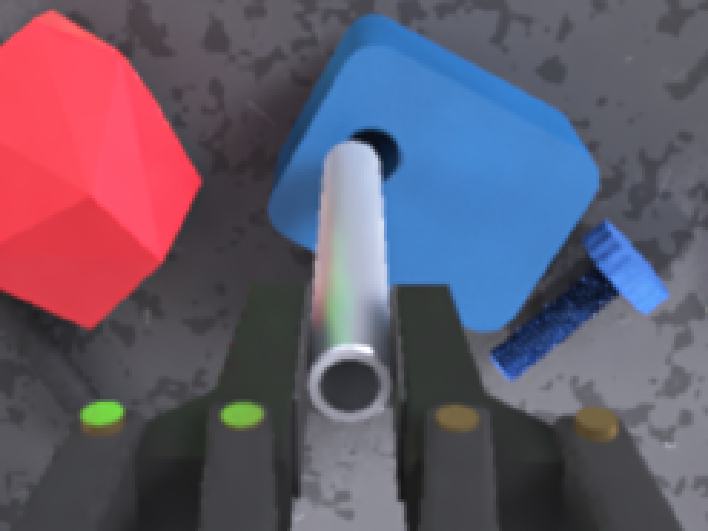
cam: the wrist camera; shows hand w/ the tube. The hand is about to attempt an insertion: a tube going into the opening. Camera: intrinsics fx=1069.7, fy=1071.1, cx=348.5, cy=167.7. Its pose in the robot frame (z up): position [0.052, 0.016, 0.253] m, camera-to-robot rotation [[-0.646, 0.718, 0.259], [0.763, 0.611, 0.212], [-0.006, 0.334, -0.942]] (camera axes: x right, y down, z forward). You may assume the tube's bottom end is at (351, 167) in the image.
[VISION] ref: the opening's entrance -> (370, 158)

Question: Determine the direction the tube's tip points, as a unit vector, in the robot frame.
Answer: [0.00, 0.00, -1.00]
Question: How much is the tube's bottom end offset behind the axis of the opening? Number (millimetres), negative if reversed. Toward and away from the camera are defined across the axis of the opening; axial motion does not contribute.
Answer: 0
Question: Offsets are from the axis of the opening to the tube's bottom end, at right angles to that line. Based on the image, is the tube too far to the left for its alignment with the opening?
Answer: Yes
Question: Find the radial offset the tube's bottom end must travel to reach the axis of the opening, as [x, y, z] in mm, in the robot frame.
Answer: [-2.4, 3.2, 0.0]
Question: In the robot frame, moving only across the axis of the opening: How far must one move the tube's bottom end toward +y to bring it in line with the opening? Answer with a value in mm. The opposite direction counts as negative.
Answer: 3
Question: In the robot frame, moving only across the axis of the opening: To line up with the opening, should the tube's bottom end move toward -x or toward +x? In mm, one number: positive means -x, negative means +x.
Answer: 2
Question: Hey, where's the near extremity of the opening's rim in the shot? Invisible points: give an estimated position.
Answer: (370, 130)
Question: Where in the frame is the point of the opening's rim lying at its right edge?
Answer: (399, 157)
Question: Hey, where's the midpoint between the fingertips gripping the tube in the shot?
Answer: (350, 327)
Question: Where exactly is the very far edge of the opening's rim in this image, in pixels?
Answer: (370, 185)
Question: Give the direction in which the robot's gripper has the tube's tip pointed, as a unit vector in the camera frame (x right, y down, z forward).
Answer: [0.01, -0.33, 0.94]
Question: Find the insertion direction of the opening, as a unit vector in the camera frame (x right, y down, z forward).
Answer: [0.01, -0.33, 0.94]
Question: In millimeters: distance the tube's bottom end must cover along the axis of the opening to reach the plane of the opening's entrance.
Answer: 7 mm
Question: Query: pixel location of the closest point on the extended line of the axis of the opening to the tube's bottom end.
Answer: (371, 168)
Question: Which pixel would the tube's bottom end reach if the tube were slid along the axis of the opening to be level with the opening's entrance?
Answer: (352, 157)
